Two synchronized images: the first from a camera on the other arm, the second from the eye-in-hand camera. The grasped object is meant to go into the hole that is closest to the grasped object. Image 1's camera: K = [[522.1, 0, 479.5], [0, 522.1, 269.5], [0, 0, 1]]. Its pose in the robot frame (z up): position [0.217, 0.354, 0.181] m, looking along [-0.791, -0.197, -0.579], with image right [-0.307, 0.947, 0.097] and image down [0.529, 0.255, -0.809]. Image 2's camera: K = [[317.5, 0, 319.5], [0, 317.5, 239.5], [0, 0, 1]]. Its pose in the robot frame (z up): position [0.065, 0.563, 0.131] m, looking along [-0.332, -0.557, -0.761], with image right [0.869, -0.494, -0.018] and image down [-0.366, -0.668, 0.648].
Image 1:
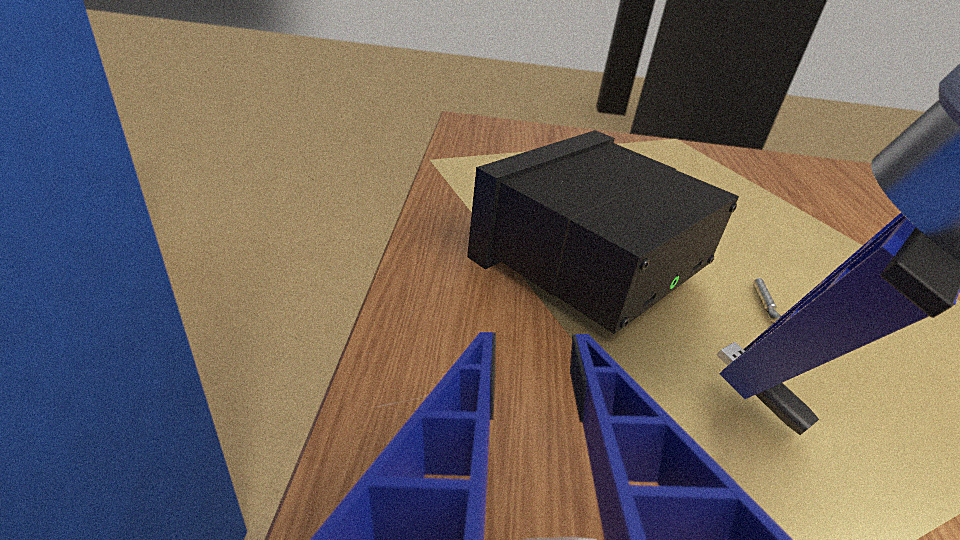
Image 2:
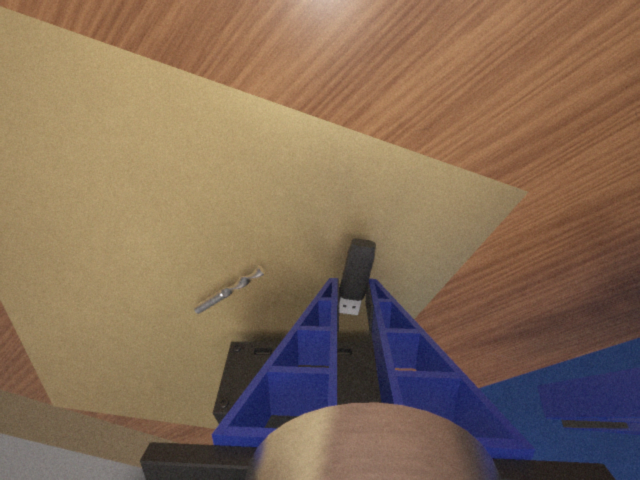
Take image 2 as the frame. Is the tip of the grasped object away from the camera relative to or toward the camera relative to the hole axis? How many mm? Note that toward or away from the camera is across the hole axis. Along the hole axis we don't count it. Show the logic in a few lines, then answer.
Image 2: leading end at [347, 311], hole at [342, 351]
Image 1: leading end at [725, 348], hole at [649, 300]
Let g be the gap along the axis, d the offset away from image 2's camera, and s the offset to the right in image 2
s ≈ 1.7 mm
In image 2 it looks 22.2 mm out along the axis: 0.5 g + 0.86 d - 0.01 s = 22.2
In image 1 it looks 41.1 mm out along the axis: 0.96 g + 0.15 d - 0.24 s = 41.1
Solving: g = 43.1 mm, d = 0.8 mm
=> Away, 0.8 mm
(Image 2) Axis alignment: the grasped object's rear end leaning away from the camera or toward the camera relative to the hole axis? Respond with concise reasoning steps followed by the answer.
If it were straight, the grasped object would be seen about 37° from end-on
It's seen about 49° from end-on
Its rear end leans 49 - 37 = 12° away from the camera, so its leading end points toward the camera
=> Away
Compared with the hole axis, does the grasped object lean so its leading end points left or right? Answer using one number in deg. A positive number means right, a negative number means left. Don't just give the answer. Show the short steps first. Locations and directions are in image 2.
Leading end at [347, 311]
30 mm back along its center line: [357, 269]
If it were straight, that would be at [349, 275]
The difference has a component of 7.9 px right
At about 1.92 px/mm, that's 7.9 / 1.92 = 4.1 mm
Its rear end leans asin(4.1 / 30) = 8° that way, so its leading end points left
=> -8
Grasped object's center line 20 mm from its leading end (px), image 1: [759, 380]
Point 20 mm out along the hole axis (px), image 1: [683, 320]
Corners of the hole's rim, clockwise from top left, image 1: [644, 301], [656, 292], [654, 299], [642, 308]
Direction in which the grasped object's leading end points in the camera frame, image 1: [-0.54, -0.66, 0.52]
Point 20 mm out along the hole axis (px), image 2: [343, 334]
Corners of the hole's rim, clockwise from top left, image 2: [333, 348], [351, 348], [351, 355], [333, 355]
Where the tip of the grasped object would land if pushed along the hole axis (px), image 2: [345, 351]
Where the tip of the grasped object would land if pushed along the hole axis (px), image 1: [647, 302]
